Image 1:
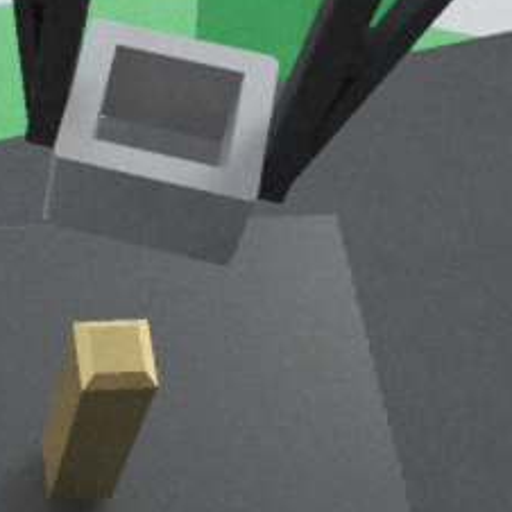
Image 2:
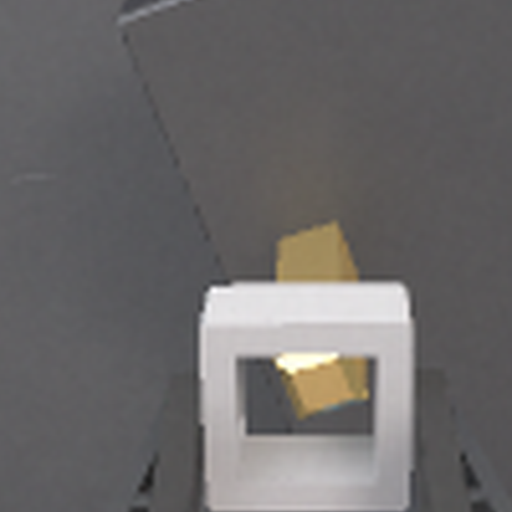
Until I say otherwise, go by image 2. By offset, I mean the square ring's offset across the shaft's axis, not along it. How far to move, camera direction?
16.0 mm away from the camera.
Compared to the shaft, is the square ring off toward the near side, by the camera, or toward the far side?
Toward the near side, 16.0 mm.
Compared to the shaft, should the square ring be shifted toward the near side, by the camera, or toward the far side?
Toward the far side, 16.0 mm.
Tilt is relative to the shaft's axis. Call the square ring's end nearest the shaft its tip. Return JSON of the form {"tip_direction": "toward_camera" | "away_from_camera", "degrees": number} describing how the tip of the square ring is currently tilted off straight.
{"tip_direction": "away_from_camera", "degrees": 5.0}
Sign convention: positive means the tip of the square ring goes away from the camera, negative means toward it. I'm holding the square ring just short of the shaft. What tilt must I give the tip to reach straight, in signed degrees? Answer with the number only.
-5.0
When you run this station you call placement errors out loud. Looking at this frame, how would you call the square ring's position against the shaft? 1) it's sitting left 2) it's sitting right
1
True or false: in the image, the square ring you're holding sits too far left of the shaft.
True
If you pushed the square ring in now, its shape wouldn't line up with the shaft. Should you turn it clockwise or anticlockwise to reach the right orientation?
Turn it anticlockwise.
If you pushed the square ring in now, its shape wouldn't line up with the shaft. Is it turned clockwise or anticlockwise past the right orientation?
It's turned clockwise past it.
